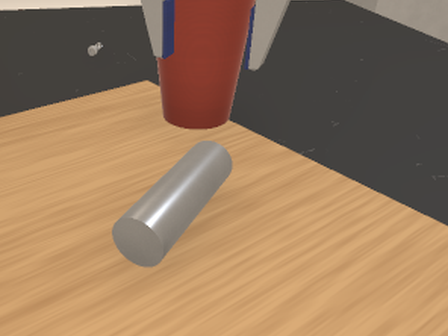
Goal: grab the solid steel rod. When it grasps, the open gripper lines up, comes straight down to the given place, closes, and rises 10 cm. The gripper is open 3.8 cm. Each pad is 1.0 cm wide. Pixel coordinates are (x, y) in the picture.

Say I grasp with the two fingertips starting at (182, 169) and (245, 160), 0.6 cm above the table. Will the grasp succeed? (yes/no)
no
